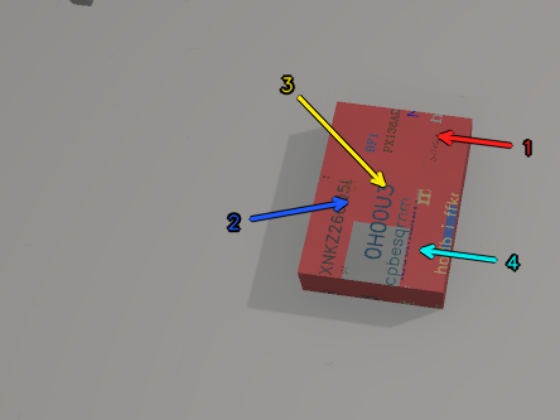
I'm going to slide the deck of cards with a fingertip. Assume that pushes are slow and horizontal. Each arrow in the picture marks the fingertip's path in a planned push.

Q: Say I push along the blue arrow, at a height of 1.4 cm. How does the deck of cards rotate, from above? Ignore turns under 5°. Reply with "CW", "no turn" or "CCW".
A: no turn
